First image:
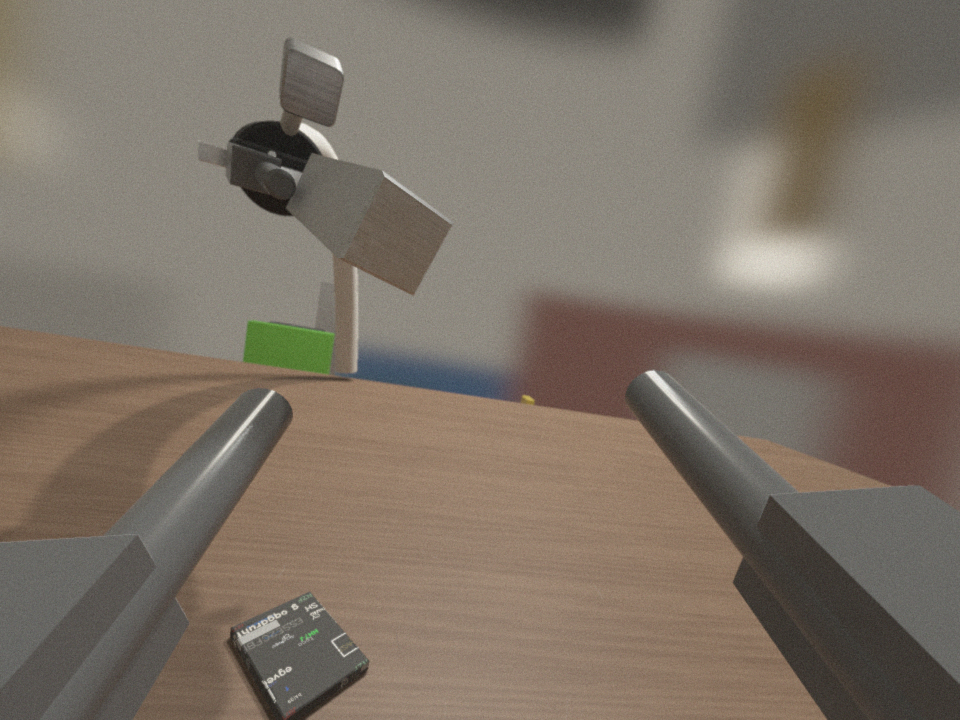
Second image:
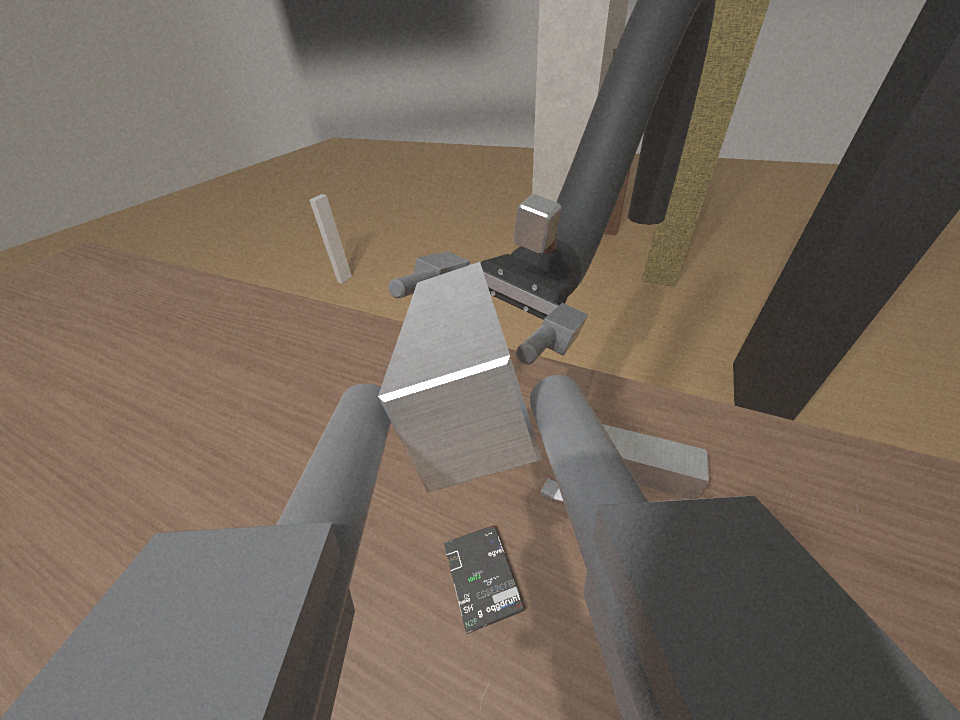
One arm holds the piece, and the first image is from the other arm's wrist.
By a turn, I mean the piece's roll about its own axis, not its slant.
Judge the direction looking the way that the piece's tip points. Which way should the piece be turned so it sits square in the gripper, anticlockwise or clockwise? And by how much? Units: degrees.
16.6° clockwise
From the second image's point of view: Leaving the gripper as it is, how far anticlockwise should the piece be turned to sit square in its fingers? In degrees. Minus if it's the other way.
-16.6
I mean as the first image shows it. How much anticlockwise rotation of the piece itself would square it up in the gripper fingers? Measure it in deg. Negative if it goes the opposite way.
16.6
